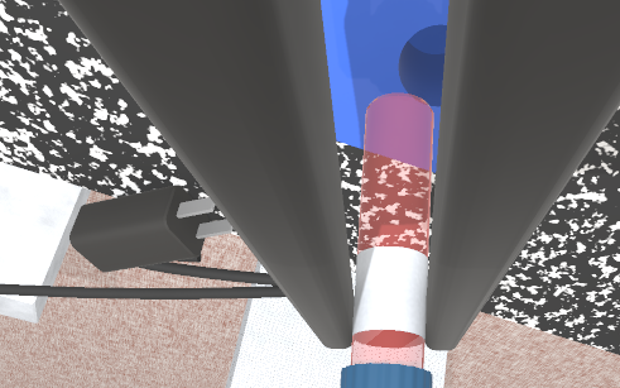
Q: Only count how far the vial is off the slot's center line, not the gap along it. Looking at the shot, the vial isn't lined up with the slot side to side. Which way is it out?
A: Left
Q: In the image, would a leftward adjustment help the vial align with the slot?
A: No
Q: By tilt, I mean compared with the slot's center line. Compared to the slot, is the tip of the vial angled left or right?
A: Right.
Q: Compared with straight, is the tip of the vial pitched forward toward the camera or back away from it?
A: The tip is pitched forward toward the camera.
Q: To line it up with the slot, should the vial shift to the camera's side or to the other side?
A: the camera's side
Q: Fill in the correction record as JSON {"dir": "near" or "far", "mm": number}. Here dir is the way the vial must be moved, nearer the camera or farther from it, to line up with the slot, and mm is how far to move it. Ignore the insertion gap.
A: {"dir": "near", "mm": 2}
